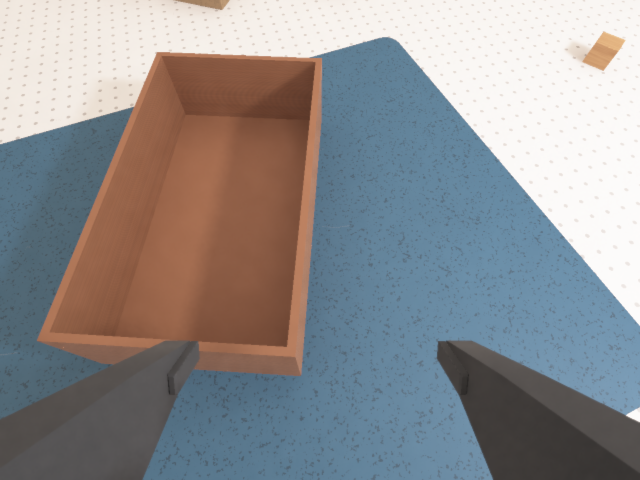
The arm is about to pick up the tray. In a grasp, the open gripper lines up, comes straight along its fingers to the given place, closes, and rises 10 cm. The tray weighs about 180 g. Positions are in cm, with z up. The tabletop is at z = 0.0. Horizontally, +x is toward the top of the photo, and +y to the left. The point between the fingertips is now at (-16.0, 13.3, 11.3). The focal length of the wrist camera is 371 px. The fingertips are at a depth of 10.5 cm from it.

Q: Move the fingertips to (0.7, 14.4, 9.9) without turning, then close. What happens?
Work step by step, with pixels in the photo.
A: Open fingertips: (234, 31) and (361, 31)
Their height above the table: 9.9 cm
Way in: clear.
Between the pads: nothing. They close 5.5 cm short of it.
Answer: The fingers miss it, and close on air.

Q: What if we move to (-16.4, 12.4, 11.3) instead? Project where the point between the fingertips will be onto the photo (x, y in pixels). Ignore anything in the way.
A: (350, 365)

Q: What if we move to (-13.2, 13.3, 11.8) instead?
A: (318, 253)
